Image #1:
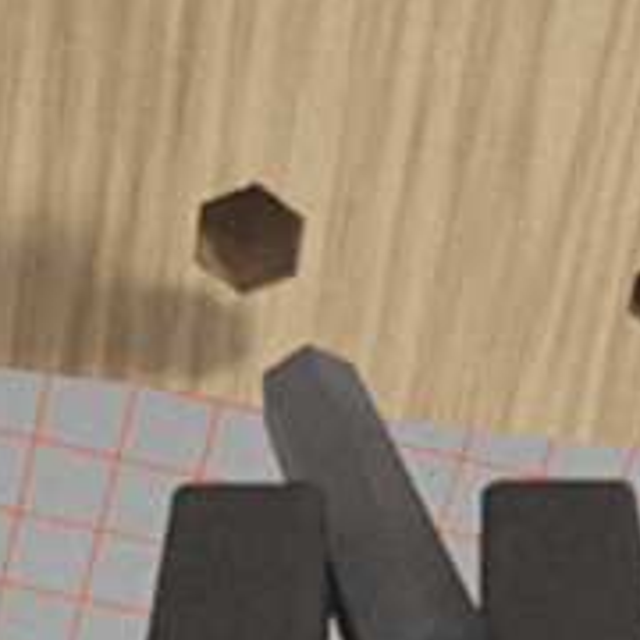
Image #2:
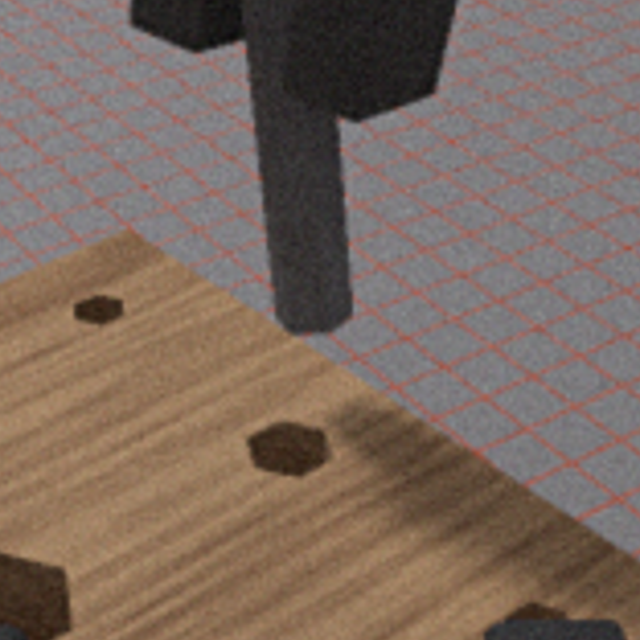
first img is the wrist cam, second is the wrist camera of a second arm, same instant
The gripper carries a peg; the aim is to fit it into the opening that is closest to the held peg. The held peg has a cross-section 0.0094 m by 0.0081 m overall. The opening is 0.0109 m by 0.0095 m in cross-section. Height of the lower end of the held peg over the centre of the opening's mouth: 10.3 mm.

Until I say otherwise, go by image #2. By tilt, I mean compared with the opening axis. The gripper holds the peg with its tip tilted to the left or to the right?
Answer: The tip is tilted to the right.
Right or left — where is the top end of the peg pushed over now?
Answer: It is pushed over to the left.
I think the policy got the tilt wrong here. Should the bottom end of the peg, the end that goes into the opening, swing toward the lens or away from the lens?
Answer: away
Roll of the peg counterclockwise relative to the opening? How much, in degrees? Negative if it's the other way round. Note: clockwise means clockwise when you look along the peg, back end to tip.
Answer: 10
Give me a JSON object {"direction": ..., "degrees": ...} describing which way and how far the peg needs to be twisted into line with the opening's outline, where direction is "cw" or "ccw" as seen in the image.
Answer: {"direction": "cw", "degrees": 10}
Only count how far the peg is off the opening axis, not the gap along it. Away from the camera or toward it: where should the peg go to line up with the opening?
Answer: Toward it
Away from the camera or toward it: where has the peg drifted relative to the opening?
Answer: Away from it
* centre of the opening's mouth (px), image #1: (247, 240)
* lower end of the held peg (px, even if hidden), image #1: (307, 390)
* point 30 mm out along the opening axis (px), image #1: (245, 368)
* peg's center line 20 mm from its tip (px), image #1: (352, 496)
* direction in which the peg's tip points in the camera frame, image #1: [-0.19, -0.40, 0.89]
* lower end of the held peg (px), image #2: (314, 320)
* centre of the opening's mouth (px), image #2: (290, 447)
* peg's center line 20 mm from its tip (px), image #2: (299, 160)
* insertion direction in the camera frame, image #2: [0.03, 0.74, 0.67]
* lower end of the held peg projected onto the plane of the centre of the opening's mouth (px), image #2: (313, 391)
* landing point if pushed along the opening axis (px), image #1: (304, 345)
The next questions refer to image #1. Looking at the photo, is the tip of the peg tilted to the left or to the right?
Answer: To the left.
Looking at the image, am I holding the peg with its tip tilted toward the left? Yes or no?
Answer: Yes
